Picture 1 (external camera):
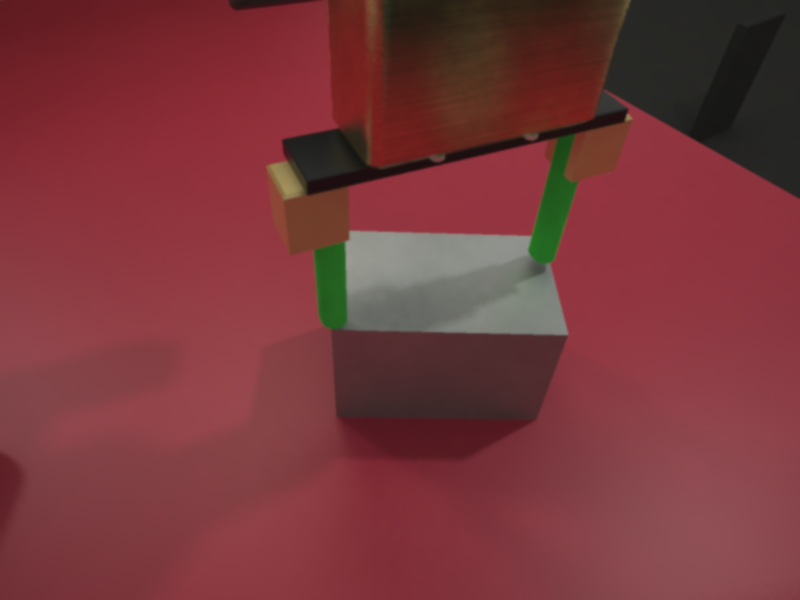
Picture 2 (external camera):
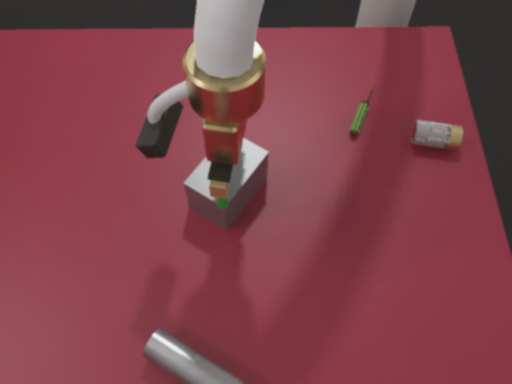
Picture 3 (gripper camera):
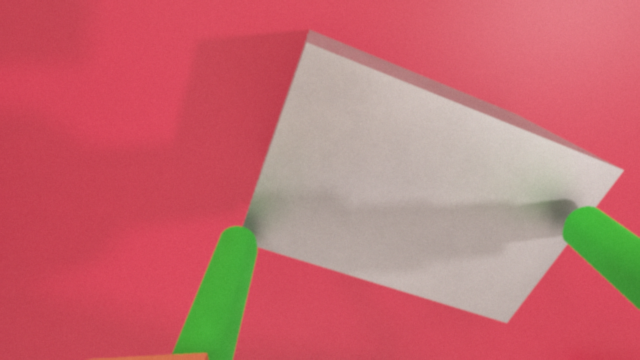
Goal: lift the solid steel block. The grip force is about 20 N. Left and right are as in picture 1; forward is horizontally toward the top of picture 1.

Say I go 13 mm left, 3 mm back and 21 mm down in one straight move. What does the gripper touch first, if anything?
The solid steel block
